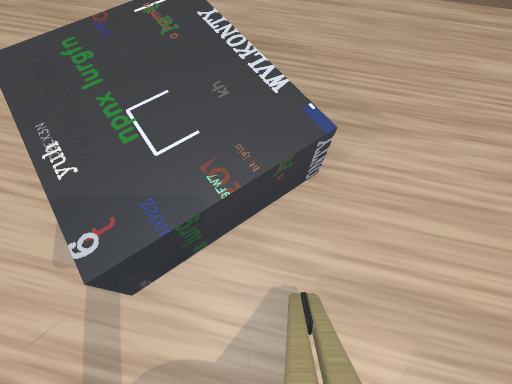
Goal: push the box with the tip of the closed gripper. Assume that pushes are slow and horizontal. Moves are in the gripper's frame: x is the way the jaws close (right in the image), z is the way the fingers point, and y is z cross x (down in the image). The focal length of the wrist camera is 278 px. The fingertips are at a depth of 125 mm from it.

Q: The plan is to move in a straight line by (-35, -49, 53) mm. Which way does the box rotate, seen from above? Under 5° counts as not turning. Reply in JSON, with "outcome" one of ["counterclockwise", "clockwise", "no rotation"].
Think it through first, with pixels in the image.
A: The push goes from (302, 297) to (231, 159).
In the image, it goes mostly up.
The center of mass is at (162, 117). Projected to the push's height, it's at (166, 125).
The push's line passes right of the center of mass.
Pushing up, right of the center of mass, turns it counterclockwise.
Answer: {"outcome": "counterclockwise"}

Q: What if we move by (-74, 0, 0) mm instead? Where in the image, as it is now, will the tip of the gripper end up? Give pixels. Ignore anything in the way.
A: (138, 296)

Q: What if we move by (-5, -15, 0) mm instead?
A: (294, 271)
